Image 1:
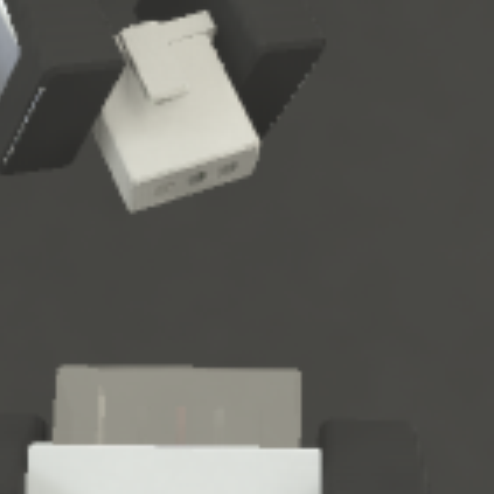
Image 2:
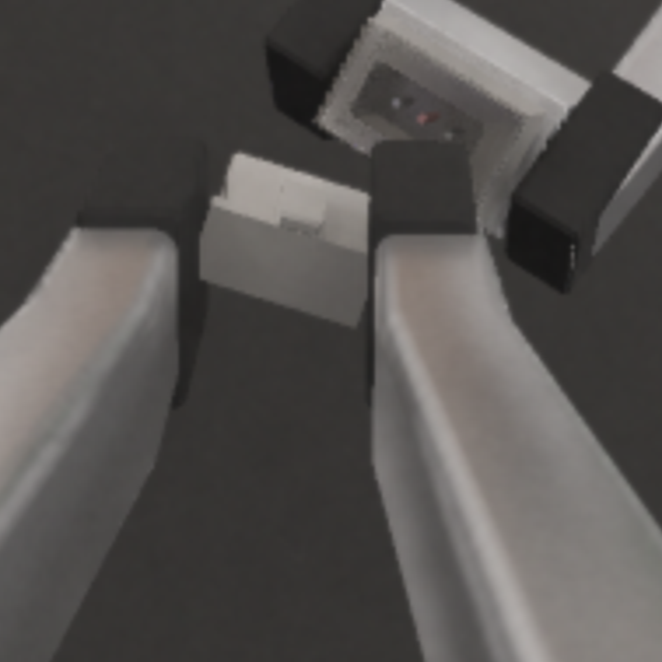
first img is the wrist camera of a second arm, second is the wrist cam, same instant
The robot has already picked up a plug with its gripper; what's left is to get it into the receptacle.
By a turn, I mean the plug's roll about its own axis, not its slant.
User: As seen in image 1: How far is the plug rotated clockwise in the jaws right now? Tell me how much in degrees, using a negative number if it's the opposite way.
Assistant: -18
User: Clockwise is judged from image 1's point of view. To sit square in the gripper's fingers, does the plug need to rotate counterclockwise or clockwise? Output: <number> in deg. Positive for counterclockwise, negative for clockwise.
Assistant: -18
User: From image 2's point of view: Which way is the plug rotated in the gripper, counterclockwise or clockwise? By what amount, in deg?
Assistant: 18° clockwise
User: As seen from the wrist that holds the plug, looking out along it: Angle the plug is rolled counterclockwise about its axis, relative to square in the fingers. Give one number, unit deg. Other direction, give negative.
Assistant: -18
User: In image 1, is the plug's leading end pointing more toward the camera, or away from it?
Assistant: Toward
